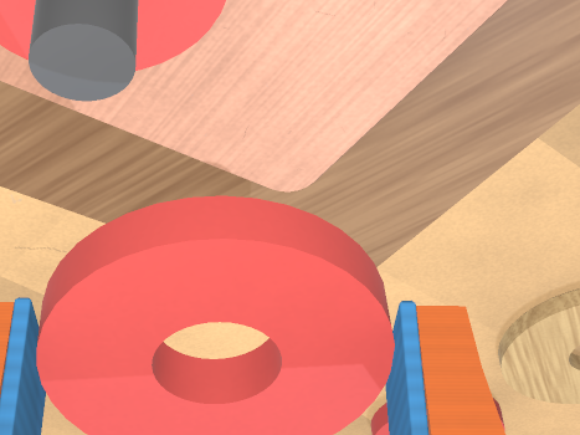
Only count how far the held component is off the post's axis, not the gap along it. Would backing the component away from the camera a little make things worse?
Yes

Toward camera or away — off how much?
5.7 mm away from the camera.

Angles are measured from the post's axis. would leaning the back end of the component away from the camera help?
yes

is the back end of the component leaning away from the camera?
no

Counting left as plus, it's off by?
-14.3 mm

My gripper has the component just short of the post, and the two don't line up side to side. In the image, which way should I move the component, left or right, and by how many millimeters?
Left, 14.3 mm
